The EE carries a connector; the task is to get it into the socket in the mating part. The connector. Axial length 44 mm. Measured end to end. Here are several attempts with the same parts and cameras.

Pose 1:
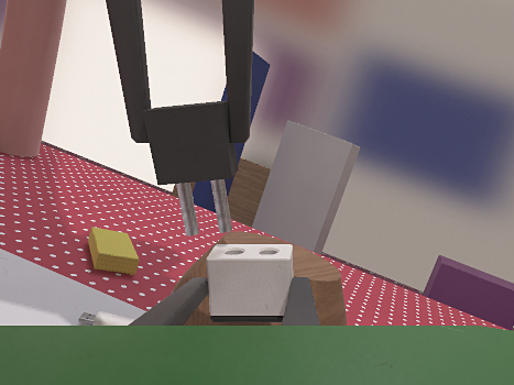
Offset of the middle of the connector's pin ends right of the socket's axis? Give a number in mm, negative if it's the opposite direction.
-14.2

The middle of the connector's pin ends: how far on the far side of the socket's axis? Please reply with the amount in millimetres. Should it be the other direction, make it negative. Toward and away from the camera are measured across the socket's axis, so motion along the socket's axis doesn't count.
7.9

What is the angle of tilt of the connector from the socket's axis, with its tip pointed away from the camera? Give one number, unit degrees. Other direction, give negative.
1
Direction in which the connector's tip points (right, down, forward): [0.09, 0.94, 0.33]

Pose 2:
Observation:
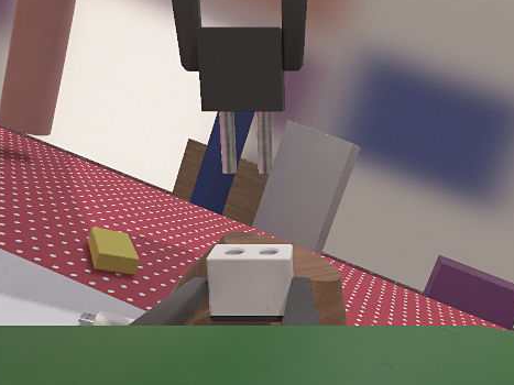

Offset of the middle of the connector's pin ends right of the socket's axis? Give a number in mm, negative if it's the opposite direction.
0.0

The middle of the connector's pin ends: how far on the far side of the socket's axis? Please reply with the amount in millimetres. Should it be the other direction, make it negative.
0.0

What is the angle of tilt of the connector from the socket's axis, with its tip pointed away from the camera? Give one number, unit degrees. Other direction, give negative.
0
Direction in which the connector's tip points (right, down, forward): [0.00, 0.96, 0.29]

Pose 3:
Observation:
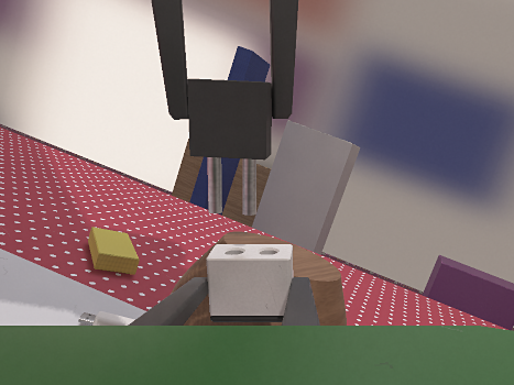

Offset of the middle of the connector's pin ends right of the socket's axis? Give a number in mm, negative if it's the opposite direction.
-5.9

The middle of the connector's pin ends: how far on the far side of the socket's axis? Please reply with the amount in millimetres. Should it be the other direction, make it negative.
4.7

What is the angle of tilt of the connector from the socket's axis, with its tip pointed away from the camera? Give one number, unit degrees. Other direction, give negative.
0
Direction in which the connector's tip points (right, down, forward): [-0.04, 0.96, 0.28]

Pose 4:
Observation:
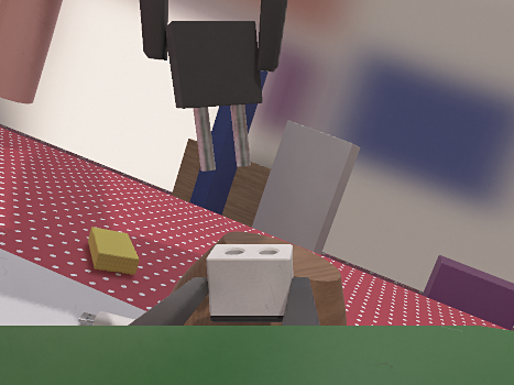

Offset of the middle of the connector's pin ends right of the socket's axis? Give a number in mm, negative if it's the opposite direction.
-6.9
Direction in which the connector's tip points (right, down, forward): [0.06, 0.96, 0.29]

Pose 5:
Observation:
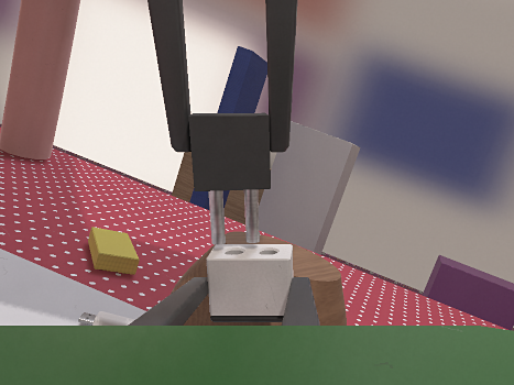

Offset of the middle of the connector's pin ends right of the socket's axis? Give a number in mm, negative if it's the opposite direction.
-5.1

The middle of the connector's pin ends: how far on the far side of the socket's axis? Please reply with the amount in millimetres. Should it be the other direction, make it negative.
3.9

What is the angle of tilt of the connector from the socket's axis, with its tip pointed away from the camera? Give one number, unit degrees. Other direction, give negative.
0
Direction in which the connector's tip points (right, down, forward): [0.00, 0.96, 0.29]

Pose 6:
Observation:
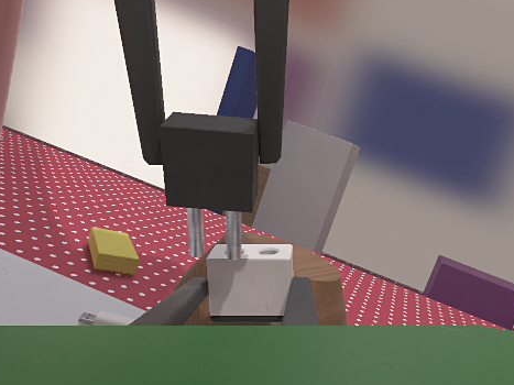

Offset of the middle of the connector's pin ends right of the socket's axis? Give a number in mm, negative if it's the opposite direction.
-11.8

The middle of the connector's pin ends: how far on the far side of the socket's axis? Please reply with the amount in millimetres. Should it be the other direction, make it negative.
-10.4

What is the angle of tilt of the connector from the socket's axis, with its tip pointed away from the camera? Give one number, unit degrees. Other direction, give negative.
15
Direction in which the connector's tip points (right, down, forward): [-0.08, 0.86, 0.51]

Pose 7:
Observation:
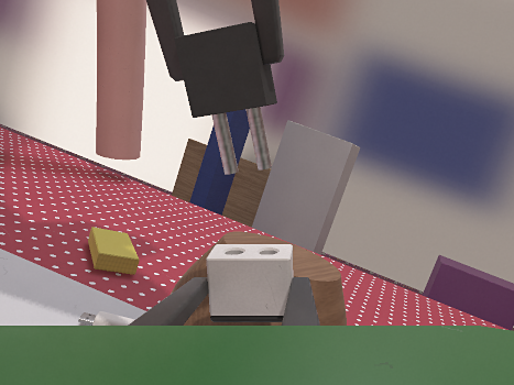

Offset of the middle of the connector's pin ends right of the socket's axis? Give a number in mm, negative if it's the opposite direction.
0.2

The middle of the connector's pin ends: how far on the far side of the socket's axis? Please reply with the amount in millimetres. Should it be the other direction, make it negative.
2.0
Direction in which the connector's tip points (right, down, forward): [0.16, 0.94, 0.29]

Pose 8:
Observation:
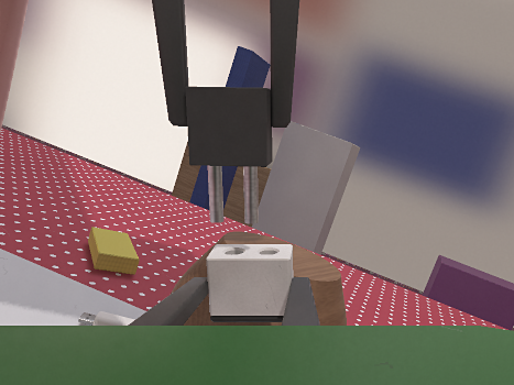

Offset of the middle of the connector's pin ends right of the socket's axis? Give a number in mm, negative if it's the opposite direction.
-5.3

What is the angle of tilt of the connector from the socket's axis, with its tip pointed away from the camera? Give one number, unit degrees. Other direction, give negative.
-1
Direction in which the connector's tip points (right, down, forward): [-0.02, 0.96, 0.27]
